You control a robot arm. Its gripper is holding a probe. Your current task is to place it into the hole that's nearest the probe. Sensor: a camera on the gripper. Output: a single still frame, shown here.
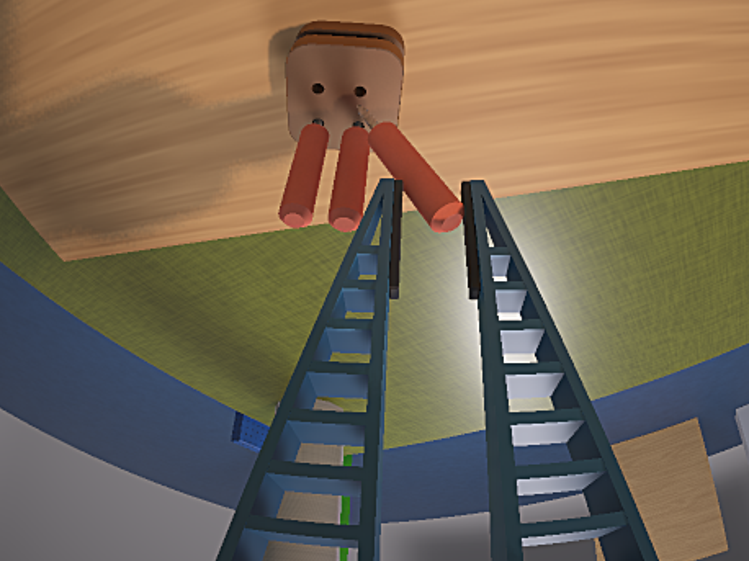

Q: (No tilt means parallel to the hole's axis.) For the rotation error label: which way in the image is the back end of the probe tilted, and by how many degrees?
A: Right, 27°
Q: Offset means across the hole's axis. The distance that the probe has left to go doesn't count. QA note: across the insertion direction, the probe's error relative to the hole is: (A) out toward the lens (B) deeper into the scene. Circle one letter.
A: B
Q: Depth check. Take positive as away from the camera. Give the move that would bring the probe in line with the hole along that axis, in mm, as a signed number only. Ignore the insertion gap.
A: -2.3
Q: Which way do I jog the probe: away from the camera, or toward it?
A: toward
